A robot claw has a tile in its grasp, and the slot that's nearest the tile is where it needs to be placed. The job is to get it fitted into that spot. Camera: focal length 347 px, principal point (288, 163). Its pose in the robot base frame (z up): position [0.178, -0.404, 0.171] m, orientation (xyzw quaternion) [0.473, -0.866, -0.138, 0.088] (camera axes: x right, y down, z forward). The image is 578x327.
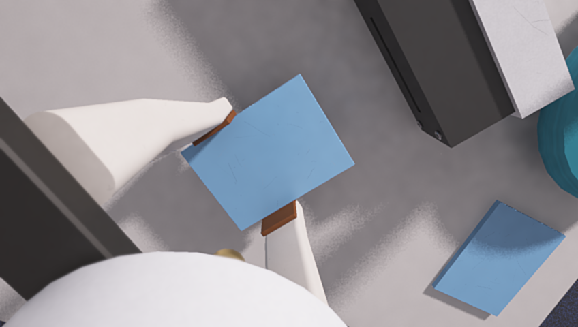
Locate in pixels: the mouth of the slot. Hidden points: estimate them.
(396, 67)
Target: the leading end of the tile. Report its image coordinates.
(328, 120)
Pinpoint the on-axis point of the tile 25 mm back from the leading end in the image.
(280, 150)
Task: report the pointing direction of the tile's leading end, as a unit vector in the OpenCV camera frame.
[0.84, -0.51, -0.16]
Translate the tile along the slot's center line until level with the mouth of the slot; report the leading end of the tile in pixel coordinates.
(403, 73)
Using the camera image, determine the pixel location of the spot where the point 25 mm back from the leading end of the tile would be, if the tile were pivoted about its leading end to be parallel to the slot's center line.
(280, 150)
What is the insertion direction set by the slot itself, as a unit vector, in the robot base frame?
[0.00, -1.00, 0.00]
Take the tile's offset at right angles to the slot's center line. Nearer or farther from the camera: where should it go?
farther
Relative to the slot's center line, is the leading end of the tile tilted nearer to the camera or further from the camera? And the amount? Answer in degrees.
0°
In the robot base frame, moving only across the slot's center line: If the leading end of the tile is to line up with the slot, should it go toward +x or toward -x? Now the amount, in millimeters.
2.7 mm +x
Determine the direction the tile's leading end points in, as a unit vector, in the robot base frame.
[0.00, -1.00, 0.00]
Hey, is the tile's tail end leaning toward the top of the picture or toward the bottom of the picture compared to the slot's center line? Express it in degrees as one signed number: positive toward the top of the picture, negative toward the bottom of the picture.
0
